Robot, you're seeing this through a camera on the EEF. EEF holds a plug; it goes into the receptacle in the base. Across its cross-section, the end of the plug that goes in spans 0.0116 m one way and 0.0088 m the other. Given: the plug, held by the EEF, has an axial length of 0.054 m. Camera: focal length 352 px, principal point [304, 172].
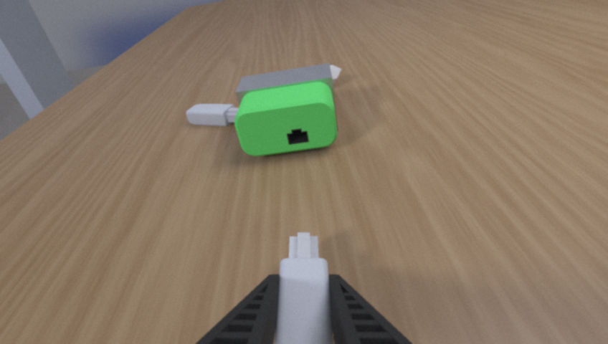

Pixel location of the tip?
[303, 241]
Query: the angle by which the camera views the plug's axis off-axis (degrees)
45
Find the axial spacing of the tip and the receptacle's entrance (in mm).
88.0
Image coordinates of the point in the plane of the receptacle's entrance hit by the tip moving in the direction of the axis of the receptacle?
[303, 141]
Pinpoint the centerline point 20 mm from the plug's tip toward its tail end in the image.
[303, 279]
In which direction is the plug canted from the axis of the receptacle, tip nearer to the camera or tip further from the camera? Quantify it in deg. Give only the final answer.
0°
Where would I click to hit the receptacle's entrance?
[297, 137]
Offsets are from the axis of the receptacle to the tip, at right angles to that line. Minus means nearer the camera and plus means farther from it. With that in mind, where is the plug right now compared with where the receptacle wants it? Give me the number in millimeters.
+2.3 mm
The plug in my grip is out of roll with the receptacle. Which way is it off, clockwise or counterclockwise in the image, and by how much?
Clockwise, by 9°.
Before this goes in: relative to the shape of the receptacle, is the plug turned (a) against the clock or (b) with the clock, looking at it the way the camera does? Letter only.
b
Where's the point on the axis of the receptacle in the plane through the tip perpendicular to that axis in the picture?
[294, 237]
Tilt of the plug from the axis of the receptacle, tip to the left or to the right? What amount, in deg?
0°
